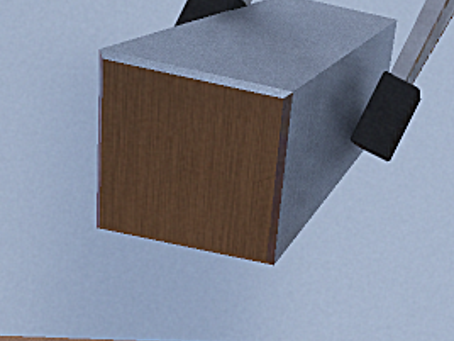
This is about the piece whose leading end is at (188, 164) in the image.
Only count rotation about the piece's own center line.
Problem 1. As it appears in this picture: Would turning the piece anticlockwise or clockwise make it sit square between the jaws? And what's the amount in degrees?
clockwise, 15°
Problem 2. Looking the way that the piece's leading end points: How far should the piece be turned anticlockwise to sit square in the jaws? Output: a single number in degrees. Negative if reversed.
+15
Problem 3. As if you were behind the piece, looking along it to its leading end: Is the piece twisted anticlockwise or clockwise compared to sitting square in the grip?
clockwise
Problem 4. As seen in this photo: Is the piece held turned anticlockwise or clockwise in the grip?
anticlockwise
